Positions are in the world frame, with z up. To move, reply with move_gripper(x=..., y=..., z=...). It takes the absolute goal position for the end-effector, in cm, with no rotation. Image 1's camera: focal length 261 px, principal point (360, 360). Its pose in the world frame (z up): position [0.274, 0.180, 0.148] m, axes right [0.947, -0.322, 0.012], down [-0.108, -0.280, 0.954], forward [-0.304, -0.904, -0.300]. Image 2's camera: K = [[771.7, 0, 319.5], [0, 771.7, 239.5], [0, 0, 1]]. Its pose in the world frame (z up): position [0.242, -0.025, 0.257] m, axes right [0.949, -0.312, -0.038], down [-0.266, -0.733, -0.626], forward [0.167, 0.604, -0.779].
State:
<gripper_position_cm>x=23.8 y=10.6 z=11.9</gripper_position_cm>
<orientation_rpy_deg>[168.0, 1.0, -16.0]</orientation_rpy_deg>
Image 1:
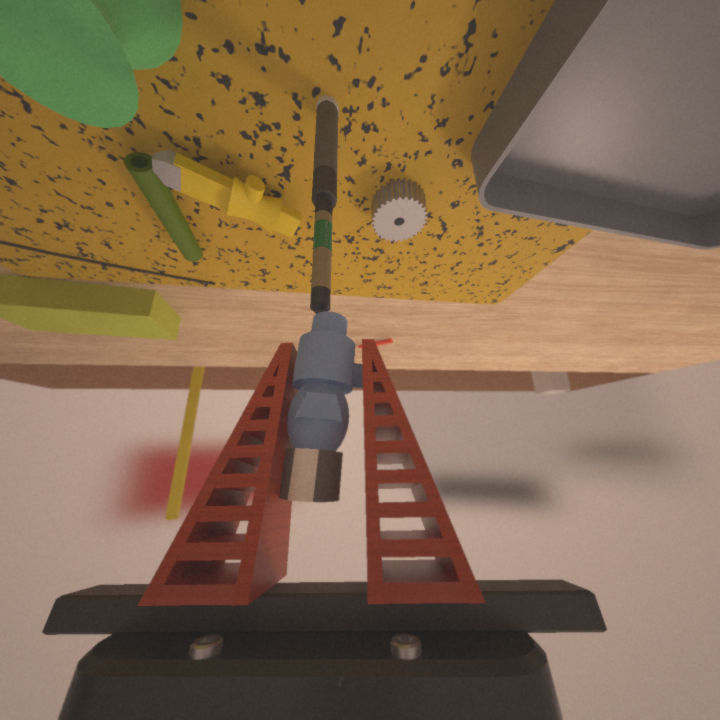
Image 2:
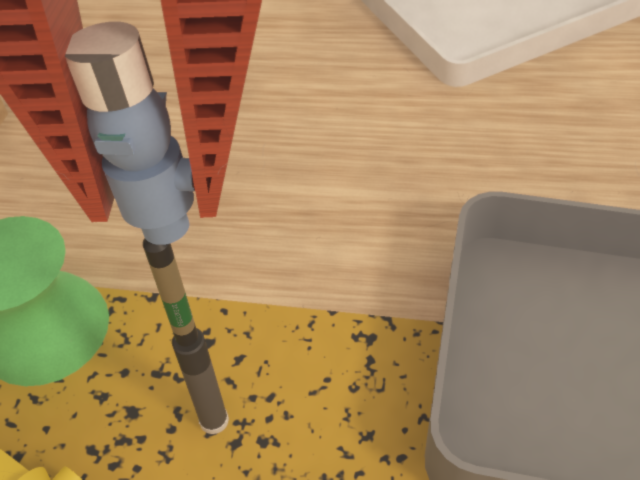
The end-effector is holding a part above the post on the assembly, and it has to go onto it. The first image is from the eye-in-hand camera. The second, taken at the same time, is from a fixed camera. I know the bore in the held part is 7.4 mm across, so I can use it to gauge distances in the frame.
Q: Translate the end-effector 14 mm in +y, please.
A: move_gripper(x=23.8, y=12.0, z=11.9)
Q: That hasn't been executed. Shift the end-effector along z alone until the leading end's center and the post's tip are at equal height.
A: move_gripper(x=23.8, y=10.6, z=11.6)
